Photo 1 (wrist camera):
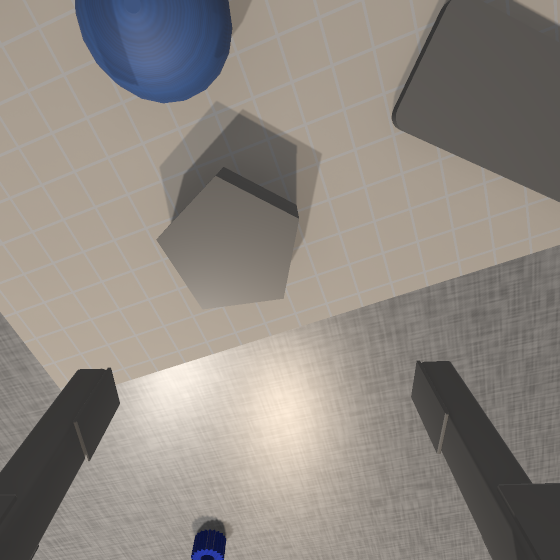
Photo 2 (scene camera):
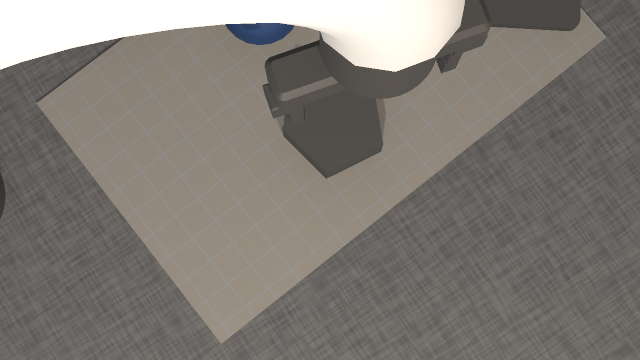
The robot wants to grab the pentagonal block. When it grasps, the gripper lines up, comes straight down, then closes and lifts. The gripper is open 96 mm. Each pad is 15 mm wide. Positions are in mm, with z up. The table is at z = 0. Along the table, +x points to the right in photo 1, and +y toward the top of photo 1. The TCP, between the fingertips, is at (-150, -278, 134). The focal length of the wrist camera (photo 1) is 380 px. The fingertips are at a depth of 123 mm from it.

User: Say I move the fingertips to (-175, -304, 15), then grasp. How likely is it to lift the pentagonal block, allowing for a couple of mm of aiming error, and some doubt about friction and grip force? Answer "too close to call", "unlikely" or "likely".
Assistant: likely

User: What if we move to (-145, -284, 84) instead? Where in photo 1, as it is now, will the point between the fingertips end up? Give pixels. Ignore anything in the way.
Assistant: (278, 318)
